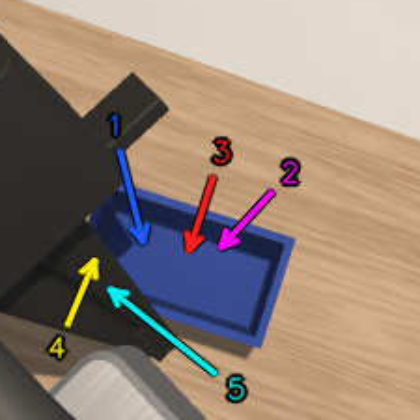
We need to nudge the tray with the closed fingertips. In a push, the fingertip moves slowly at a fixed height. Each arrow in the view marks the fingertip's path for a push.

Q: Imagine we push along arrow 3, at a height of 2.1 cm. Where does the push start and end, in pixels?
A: From (213, 177) to (189, 249)

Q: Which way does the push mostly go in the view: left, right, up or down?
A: down

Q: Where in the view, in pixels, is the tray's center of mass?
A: (186, 261)

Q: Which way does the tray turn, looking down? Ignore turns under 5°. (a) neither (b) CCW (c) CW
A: a
